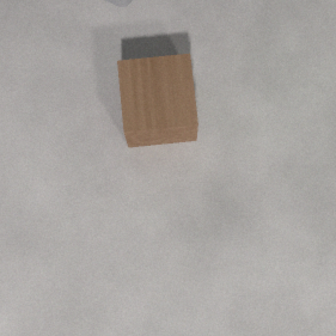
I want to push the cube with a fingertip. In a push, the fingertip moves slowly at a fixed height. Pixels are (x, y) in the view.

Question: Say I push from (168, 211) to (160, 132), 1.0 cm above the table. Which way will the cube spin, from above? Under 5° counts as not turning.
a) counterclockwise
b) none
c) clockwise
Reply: b
